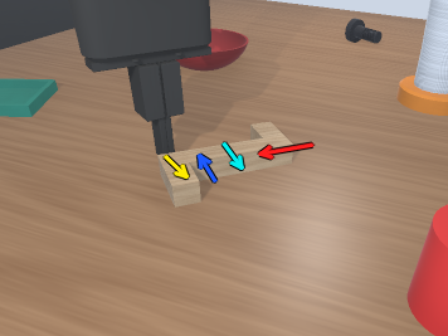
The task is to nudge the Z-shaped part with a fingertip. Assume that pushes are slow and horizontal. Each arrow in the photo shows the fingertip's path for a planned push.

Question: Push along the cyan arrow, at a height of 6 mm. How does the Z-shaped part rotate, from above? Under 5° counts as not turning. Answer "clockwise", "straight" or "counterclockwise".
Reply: clockwise
